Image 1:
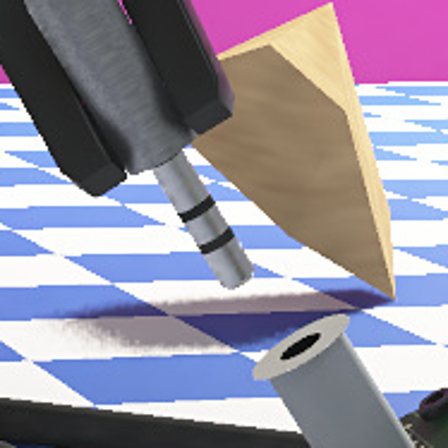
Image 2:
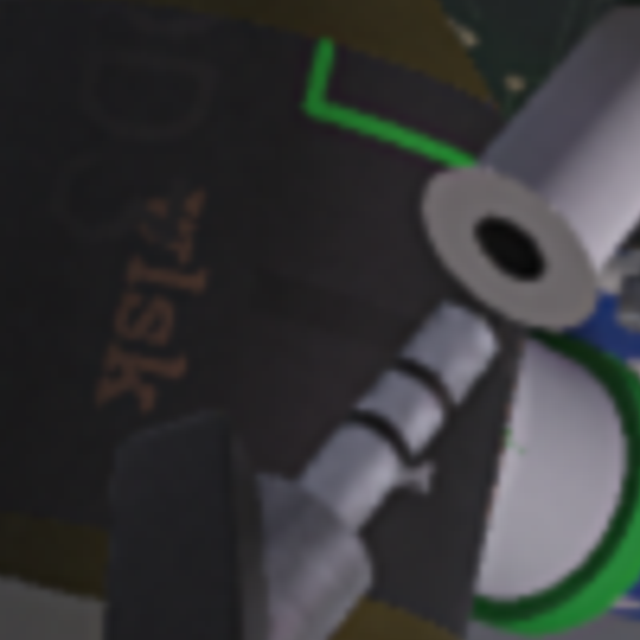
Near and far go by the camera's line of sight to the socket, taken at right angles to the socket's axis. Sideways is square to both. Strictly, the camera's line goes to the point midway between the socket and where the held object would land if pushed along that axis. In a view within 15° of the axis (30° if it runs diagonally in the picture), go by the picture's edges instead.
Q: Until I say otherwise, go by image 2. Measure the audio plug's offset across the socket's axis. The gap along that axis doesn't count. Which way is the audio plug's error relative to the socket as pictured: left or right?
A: Right

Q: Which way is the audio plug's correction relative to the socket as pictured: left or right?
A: Left

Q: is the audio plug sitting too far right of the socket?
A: yes

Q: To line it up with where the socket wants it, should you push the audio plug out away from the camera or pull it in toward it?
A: Push out

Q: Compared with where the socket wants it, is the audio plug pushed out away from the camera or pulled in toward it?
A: Pulled in
